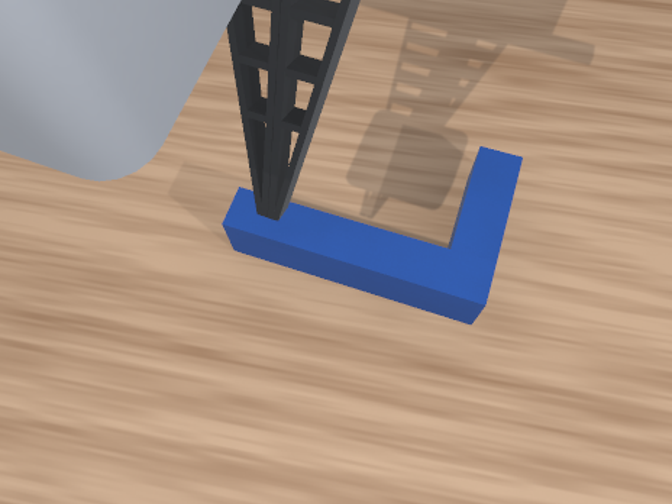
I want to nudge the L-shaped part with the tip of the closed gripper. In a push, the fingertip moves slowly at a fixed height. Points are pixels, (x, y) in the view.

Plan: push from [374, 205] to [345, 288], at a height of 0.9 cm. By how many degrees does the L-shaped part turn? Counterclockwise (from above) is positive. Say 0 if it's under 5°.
19

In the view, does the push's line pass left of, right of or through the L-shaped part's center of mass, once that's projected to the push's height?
Left of it

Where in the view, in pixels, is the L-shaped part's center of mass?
[395, 243]

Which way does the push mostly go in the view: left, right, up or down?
down
